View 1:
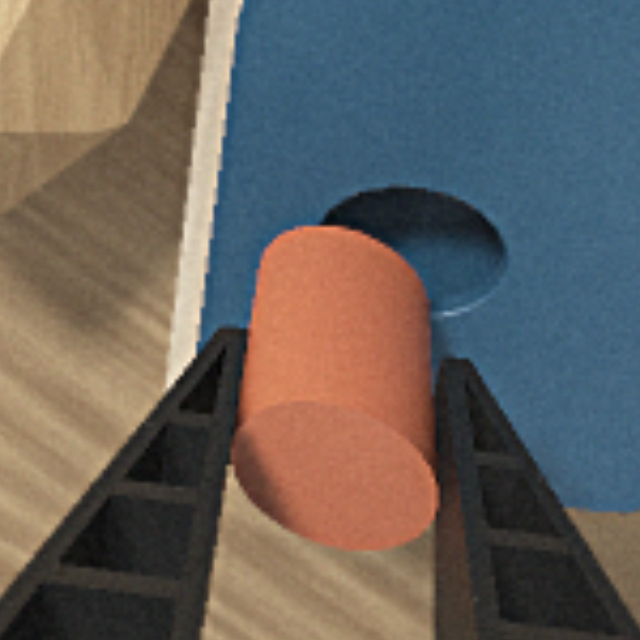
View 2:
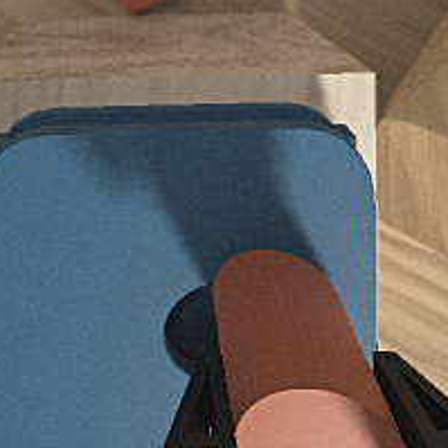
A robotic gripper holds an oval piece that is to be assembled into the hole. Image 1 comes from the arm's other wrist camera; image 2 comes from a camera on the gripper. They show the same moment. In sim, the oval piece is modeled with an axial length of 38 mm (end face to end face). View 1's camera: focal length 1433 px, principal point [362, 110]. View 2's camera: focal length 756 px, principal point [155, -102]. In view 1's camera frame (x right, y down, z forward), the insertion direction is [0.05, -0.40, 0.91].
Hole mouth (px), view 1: [411, 253]
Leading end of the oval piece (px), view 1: [344, 291]
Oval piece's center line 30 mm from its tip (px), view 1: [337, 431]
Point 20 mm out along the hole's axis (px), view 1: [407, 337]
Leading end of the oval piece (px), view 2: [277, 302]
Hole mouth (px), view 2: [233, 332]
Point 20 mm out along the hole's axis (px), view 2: [250, 407]
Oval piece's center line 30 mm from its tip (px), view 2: [311, 418]
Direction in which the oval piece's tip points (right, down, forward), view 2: [0.01, 0.00, 1.00]
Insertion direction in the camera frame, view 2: [-0.03, 0.00, 1.00]
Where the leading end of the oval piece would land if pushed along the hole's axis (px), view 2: [275, 296]
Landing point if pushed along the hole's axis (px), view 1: [345, 284]
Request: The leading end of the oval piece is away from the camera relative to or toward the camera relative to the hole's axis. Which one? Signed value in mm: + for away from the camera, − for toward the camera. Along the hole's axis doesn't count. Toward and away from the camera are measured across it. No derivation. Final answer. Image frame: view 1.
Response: 5.5
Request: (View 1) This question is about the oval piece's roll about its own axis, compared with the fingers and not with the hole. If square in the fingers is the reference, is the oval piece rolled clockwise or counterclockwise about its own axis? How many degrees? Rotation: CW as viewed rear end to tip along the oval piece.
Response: Clockwise, 24 degrees
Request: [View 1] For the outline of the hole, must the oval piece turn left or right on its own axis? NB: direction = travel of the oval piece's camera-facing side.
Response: Left
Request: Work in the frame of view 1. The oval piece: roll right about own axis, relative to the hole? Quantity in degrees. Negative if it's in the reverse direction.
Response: 24
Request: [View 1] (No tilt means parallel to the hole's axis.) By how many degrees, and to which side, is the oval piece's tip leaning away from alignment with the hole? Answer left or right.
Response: 2 degrees, left
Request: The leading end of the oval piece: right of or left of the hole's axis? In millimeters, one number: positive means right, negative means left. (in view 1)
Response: -8.2
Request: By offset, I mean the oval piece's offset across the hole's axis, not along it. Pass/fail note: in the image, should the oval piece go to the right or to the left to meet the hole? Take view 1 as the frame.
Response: To the right
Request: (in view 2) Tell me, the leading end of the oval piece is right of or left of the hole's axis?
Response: Right
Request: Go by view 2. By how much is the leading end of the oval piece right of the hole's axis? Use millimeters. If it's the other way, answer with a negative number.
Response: 9.1
